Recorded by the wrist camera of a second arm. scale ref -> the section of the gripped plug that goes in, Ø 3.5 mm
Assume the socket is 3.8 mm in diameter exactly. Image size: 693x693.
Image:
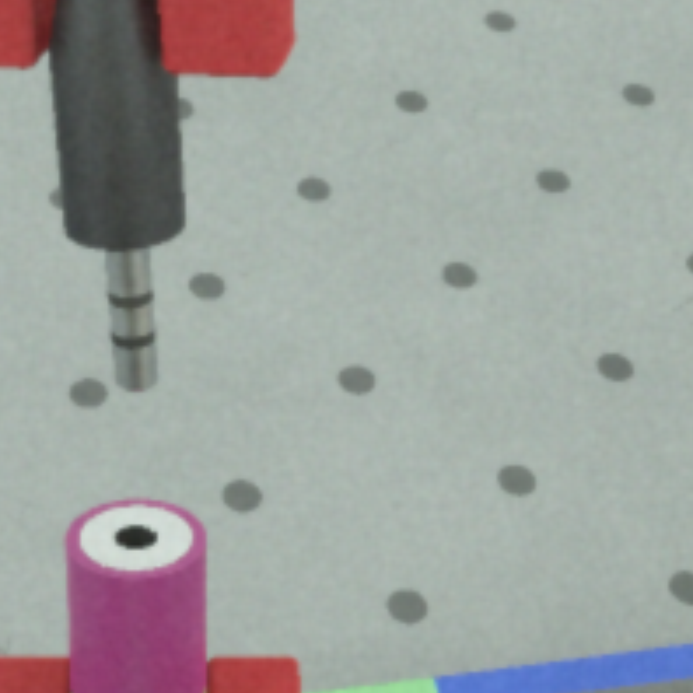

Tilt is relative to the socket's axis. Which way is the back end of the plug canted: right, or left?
It's canted left.

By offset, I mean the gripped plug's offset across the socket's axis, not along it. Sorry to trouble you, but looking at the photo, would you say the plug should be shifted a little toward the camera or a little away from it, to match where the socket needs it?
away

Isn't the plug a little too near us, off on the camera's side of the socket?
Yes

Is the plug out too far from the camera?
No
